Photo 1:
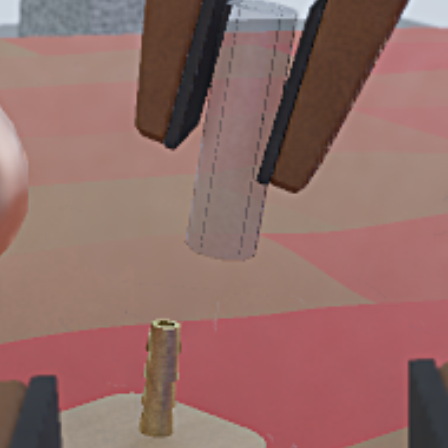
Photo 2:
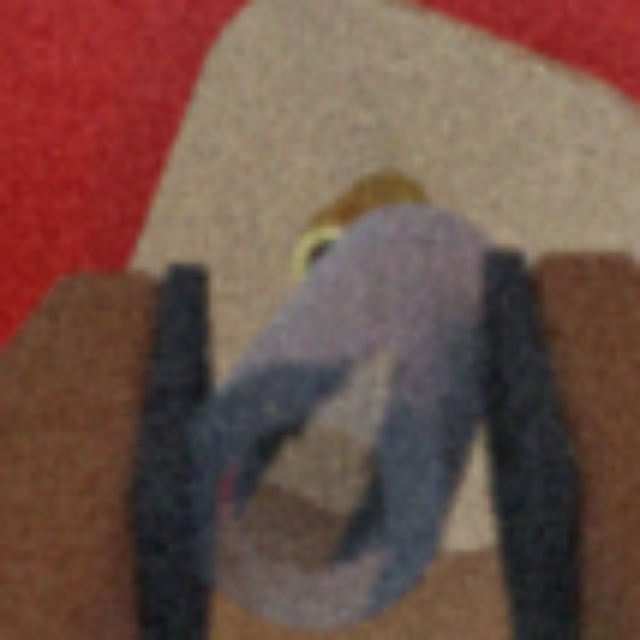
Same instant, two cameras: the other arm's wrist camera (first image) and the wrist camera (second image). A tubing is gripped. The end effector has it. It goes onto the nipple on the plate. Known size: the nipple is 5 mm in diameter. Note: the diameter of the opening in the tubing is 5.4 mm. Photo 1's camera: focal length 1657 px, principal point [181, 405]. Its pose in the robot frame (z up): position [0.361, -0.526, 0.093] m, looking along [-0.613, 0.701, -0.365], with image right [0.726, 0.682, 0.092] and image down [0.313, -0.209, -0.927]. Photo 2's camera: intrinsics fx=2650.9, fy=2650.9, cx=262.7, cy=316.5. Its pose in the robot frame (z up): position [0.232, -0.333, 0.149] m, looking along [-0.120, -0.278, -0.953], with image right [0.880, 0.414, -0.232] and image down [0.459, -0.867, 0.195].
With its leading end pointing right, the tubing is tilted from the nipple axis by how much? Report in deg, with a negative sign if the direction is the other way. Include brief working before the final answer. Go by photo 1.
Leading end at [220, 249]
30 mm back along its center line: [258, 24]
If it were straight, that would be at [244, 21]
The difference has a component of 14.2 px right
At about 7.91 px/mm, that's 14.2 / 7.91 = 1.8 mm
Its rear end leans asin(1.8 / 30) = 3° that way, so its leading end points left
Final answer: -3
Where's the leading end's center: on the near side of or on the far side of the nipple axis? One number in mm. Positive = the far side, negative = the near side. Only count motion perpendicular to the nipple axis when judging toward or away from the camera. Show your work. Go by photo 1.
Photo 1: leading end at [220, 249], nipple at [165, 324]
Photo 2: leading end at [415, 304], nipple at [330, 264]
Let g be the gap along the axis, d the offset away from photo 1's camera, and s the offset to the right in photo 1
s ≈ 6.3 mm
In photo 1 it looks 10.6 mm out along the axis: 0.95 g + 0.32 d = 10.6
In photo 2 it looks 3.9 mm across the axis (down is positive): -0.9 d + 0.43 s = 3.9
Solving: g = 11.6 mm, d = -1.3 mm
Final answer: -1.3
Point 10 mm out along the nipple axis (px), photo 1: [172, 253]
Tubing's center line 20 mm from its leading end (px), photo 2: [356, 410]
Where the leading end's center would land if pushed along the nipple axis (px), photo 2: [456, 260]
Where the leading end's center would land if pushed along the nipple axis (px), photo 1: [211, 331]
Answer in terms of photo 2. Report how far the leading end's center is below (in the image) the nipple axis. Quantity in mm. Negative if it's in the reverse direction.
-0.5
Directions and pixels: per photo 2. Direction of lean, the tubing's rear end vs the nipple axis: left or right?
Right
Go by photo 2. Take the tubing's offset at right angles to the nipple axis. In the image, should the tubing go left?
Yes
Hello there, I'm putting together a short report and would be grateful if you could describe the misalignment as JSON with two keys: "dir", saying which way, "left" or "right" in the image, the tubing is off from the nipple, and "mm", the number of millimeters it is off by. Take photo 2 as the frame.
{"dir": "right", "mm": 6.4}
